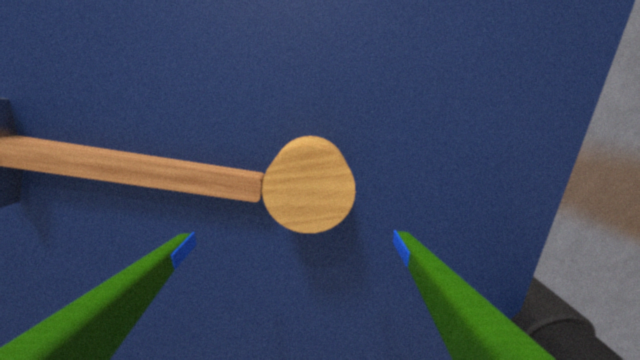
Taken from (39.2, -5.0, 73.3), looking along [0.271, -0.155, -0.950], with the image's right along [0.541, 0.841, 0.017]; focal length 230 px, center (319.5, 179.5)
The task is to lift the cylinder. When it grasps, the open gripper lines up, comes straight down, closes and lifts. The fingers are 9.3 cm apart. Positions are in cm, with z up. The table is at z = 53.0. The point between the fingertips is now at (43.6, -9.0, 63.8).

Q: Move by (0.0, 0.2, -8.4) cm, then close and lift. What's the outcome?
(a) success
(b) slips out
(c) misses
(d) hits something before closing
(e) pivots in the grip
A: a

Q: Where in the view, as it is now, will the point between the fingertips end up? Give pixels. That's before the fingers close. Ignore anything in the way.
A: (306, 179)
